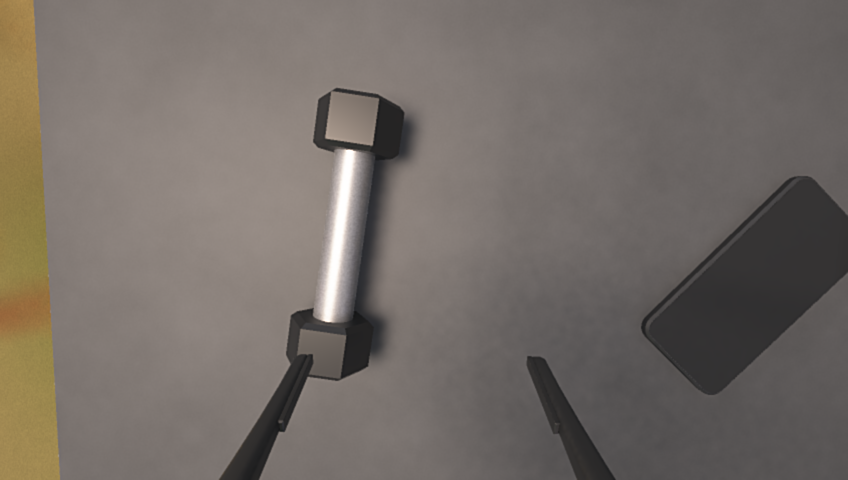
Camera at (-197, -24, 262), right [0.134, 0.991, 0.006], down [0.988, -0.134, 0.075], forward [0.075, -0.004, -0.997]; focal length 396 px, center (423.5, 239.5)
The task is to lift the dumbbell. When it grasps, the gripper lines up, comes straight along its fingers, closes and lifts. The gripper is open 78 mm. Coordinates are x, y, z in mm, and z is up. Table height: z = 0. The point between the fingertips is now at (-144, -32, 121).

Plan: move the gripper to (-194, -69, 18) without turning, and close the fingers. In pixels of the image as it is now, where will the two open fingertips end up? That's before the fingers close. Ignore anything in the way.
(287, 224) and (413, 226)

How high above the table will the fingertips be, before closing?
18 mm

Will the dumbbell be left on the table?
No

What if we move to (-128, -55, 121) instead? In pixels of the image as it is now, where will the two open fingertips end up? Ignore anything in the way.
(259, 408) and (470, 409)

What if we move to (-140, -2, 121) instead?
(395, 356) and (608, 358)

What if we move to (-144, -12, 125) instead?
(364, 354) and (583, 356)
